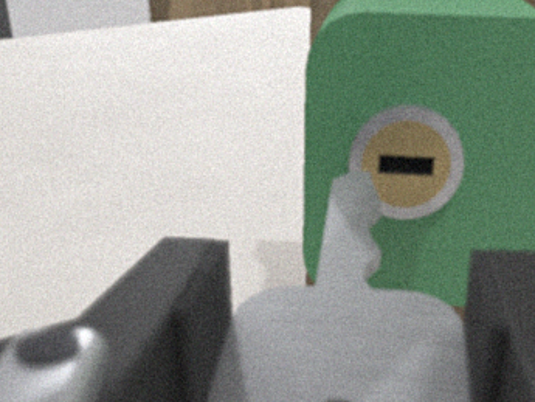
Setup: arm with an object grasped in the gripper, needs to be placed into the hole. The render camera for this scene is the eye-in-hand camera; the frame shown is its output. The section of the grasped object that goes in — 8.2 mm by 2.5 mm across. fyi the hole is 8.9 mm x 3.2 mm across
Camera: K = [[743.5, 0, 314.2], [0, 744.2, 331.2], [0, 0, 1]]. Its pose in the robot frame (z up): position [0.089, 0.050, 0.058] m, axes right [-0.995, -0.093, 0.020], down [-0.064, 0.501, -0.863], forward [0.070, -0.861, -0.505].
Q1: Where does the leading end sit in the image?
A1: (361, 178)
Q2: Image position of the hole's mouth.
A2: (405, 165)
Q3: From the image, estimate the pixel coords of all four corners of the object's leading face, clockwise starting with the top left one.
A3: (353, 170), (370, 171), (369, 186), (353, 186)
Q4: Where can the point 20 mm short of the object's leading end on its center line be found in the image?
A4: (354, 251)
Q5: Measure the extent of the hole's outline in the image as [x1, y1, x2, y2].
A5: [377, 154, 435, 176]
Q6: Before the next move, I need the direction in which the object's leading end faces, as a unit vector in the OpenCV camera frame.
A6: [0.10, -0.63, 0.77]
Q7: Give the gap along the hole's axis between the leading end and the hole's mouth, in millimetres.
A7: 7.7 mm
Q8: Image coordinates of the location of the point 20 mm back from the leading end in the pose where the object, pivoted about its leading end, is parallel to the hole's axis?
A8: (355, 229)
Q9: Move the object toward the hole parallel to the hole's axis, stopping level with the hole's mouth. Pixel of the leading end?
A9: (363, 163)
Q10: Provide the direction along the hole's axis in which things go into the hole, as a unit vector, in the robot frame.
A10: [0.00, -1.00, 0.00]
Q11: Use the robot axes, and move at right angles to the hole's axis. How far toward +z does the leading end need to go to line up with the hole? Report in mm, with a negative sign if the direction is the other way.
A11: 0.0
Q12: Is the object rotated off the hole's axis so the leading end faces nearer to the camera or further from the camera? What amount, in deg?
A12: Nearer, 9°
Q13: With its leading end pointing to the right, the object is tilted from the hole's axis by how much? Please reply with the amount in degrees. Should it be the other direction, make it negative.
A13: 0
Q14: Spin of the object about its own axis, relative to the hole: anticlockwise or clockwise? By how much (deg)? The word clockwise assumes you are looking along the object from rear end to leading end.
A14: Anticlockwise, 1°
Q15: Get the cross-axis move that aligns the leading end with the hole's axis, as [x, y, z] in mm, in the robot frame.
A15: [-6.8, 0.0, 0.0]
